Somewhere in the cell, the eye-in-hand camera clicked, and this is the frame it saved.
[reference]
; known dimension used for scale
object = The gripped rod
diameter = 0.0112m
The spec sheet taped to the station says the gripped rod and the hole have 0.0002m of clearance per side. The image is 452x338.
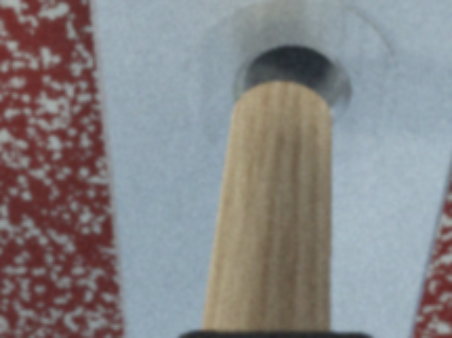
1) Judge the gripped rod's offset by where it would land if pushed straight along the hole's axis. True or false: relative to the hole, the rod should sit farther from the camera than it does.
True
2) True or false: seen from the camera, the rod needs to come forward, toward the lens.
False
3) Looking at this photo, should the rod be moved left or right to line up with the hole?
It should be moved right.
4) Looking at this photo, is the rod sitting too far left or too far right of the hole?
It's sitting too far left.
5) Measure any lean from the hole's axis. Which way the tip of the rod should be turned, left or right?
It should be turned to the left.
